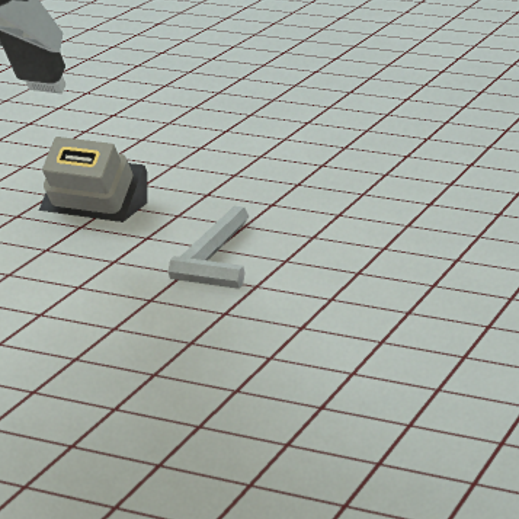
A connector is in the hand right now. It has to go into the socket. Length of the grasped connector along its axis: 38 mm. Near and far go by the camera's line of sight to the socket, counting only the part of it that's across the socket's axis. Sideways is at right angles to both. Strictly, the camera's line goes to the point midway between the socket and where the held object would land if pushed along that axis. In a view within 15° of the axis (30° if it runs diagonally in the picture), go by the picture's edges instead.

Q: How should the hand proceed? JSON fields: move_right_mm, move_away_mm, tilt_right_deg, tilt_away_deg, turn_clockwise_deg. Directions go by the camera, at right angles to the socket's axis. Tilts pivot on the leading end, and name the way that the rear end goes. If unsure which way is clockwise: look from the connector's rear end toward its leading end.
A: {"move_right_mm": -0.2, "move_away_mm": 0.0, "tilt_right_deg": 0, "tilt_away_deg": 0, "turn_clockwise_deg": 0}
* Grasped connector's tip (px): (47, 87)
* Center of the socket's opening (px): (77, 156)
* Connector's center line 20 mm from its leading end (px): (30, 47)
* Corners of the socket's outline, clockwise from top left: (63, 149), (96, 153), (92, 164), (59, 160)
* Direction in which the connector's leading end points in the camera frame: [0.22, 0.52, 0.82]
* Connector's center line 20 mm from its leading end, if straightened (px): (30, 47)
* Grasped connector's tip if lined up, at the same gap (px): (47, 87)
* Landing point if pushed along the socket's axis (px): (78, 156)
